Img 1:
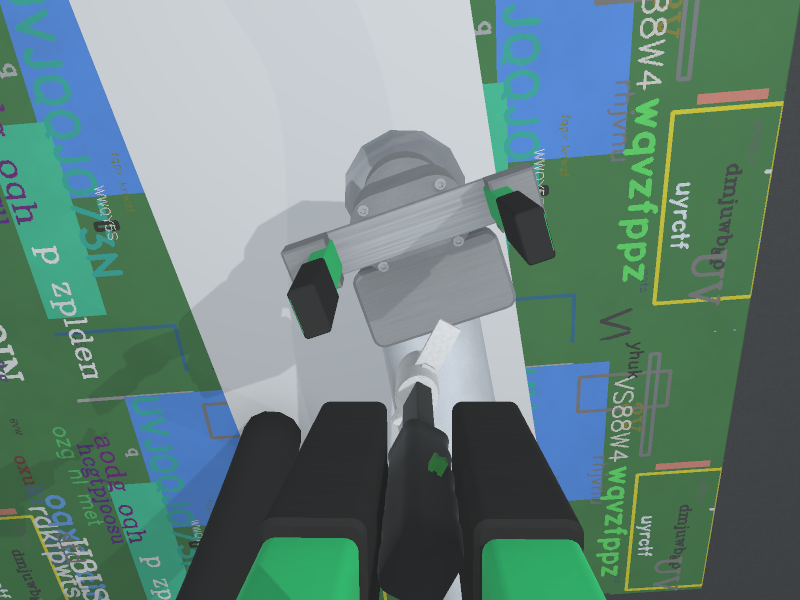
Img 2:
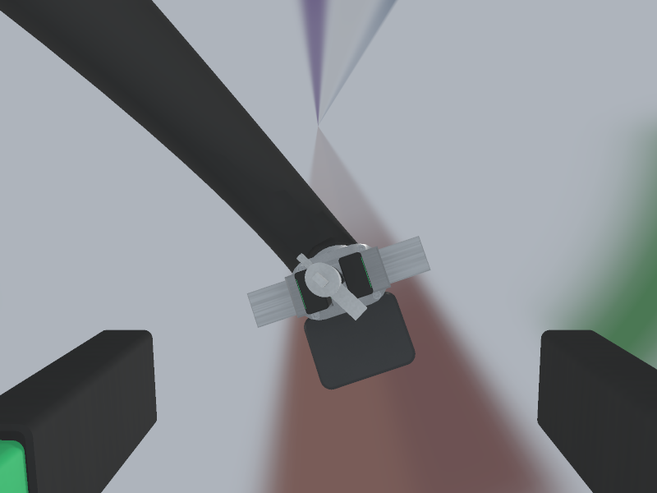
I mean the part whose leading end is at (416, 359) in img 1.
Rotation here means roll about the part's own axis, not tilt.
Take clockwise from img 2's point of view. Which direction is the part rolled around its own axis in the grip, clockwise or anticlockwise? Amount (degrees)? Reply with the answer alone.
anticlockwise, 28°
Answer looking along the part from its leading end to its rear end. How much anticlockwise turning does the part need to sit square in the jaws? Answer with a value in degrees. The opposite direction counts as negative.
-28
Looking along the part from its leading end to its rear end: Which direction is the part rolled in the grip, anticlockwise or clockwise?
anticlockwise
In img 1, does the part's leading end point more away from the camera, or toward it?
away
